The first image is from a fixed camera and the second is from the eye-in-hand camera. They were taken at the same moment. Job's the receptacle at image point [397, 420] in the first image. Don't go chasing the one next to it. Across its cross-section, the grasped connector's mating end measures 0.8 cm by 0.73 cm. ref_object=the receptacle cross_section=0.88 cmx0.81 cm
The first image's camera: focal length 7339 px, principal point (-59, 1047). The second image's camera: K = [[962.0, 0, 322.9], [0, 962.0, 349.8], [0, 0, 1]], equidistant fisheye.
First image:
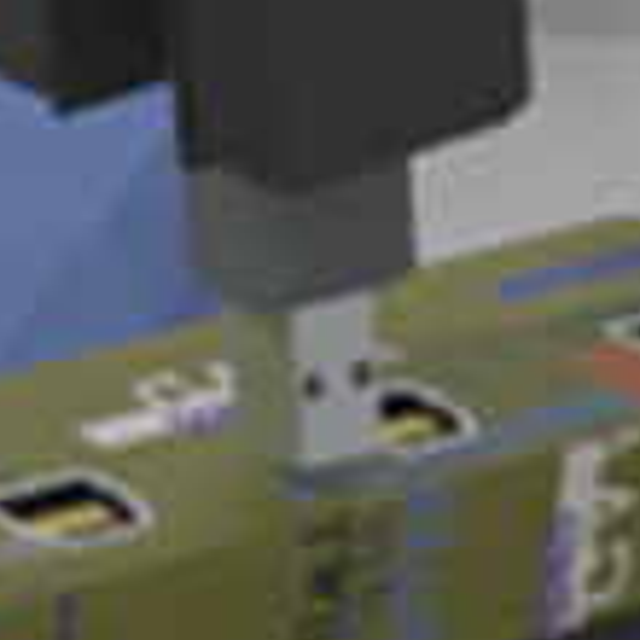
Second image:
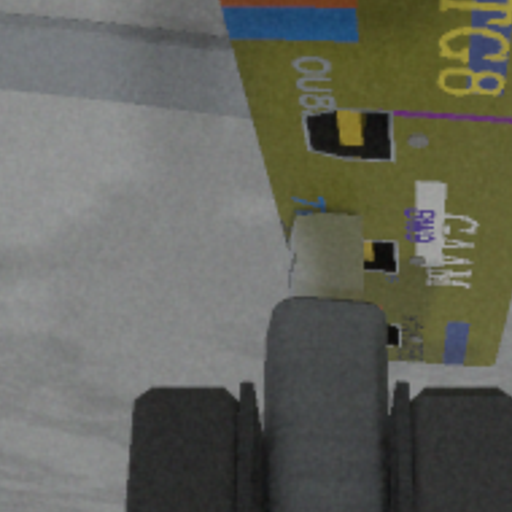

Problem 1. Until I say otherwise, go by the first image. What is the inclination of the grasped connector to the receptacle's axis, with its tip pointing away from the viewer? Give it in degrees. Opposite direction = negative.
-0.6
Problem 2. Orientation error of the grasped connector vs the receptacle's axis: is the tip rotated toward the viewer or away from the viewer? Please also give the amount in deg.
Toward, 0.6°
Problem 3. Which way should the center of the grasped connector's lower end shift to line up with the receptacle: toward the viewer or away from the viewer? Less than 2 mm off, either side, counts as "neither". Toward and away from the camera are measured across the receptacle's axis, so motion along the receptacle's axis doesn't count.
Away
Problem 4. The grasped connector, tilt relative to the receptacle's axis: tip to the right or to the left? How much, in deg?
Right, 9.0°
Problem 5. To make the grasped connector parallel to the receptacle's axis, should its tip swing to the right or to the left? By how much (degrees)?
Left, 9.0°
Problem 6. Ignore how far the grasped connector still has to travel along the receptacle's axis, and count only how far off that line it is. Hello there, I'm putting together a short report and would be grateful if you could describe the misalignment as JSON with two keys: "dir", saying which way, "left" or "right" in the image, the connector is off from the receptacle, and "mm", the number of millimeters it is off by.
{"dir": "left", "mm": 5}
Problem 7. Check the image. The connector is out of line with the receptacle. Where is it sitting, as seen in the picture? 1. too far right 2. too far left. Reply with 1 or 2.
2
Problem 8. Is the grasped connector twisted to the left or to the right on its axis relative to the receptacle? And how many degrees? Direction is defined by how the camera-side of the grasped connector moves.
Left, 13.7°
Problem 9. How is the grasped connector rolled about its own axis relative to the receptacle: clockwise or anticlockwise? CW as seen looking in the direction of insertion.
Clockwise
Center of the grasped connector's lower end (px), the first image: (317, 445)
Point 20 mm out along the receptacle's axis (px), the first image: (424, 136)
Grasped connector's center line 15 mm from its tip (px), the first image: (300, 228)
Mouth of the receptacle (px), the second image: (363, 255)
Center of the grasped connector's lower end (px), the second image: (324, 230)
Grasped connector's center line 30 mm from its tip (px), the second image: (324, 484)
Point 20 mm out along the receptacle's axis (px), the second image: (347, 410)
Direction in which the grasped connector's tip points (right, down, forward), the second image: [0.00, -0.90, 0.43]
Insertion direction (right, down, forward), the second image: [0.11, -0.94, 0.32]
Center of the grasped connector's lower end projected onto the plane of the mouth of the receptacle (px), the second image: (326, 214)
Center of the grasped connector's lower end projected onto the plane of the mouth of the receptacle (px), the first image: (314, 473)
